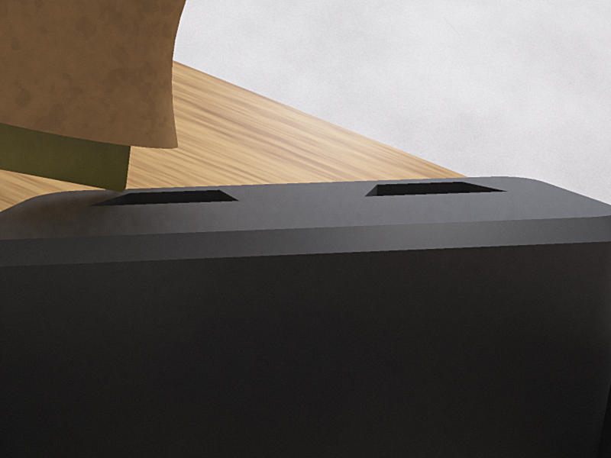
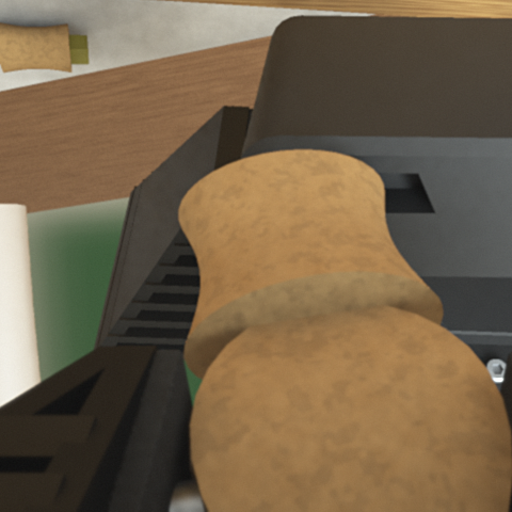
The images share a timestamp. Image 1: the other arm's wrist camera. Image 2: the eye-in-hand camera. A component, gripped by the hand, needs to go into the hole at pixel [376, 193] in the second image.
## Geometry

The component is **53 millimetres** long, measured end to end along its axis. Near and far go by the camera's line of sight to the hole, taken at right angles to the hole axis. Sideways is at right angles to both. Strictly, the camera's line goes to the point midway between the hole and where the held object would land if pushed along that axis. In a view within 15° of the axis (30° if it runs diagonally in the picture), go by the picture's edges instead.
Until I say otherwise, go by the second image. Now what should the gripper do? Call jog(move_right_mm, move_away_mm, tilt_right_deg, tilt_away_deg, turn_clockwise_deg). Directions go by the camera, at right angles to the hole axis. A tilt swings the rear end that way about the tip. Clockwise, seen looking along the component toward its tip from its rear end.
jog(13.0, 3.0, -13, 1, 0)
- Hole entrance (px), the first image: [169, 197]
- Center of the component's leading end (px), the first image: [65, 175]
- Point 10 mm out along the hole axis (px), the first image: [160, 108]
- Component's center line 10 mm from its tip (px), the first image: [72, 90]
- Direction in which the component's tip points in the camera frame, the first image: [-0.21, 0.94, 0.26]
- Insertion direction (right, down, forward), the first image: [0.02, 0.96, 0.29]
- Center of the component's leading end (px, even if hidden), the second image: [277, 179]
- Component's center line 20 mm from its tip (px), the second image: [304, 282]
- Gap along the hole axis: 2.3 mm
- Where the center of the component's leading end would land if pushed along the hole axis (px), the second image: [279, 169]
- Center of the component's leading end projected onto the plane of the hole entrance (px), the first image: [68, 194]
